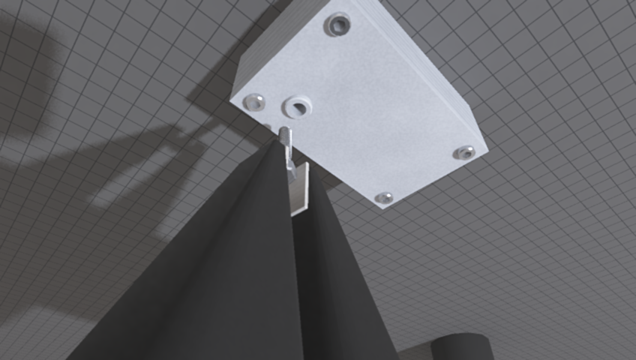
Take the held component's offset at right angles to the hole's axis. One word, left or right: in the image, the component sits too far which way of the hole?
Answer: left
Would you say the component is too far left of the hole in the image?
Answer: Yes
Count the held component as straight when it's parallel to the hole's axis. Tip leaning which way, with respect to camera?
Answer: Away from the camera.
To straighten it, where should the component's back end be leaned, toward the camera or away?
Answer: It should be leaned away from the camera.
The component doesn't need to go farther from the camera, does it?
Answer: No, it doesn't.
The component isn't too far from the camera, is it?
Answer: Yes, it is.
